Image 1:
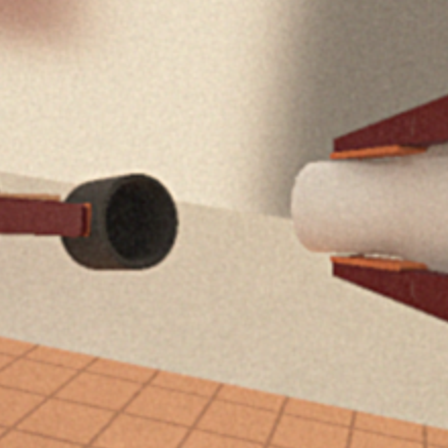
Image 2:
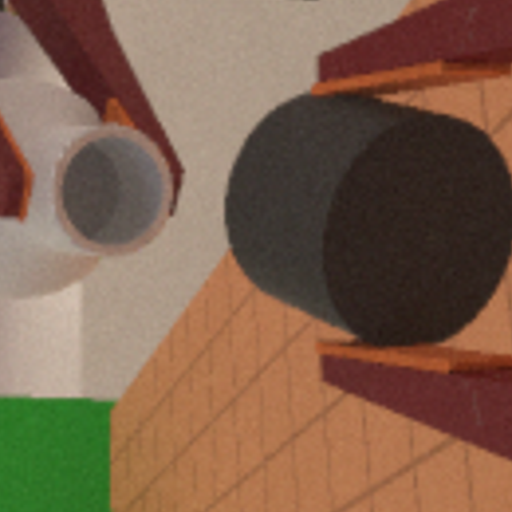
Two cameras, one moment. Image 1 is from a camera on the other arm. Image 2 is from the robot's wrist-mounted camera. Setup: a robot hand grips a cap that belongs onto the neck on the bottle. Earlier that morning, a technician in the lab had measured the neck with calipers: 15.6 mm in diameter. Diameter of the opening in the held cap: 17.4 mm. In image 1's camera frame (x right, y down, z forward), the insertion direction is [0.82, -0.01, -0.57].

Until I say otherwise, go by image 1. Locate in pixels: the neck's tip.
(314, 207)

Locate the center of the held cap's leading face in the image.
(141, 221)

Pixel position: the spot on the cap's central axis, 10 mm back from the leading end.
(113, 223)

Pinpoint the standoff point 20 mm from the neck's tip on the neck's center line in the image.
(224, 206)

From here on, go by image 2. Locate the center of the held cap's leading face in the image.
(317, 197)

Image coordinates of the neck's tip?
(113, 191)

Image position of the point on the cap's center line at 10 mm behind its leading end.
(382, 220)

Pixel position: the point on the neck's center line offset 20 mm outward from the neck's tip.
(185, 193)

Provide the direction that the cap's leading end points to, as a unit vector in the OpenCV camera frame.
[-0.49, -0.19, 0.85]

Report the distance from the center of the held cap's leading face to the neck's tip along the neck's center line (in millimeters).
41.8 mm

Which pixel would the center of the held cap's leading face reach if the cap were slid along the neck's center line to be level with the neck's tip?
(138, 192)

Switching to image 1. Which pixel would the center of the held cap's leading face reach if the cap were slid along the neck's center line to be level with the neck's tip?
(314, 225)

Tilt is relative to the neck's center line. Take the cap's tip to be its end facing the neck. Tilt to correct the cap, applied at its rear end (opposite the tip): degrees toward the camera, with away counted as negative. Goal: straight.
10.4°

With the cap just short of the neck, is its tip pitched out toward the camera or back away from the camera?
Out toward the camera

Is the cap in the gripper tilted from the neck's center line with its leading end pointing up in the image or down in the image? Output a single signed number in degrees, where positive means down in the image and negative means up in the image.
-4.0

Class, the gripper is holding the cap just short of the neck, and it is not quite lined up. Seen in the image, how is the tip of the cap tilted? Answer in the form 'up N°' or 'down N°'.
up 4.0°

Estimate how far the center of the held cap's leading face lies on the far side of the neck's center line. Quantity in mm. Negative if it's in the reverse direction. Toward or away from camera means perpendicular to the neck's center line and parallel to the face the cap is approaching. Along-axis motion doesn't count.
0.2

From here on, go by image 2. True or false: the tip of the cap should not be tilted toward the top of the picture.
True

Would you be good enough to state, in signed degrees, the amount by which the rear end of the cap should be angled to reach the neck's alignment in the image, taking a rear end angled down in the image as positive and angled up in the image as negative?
-10.2°
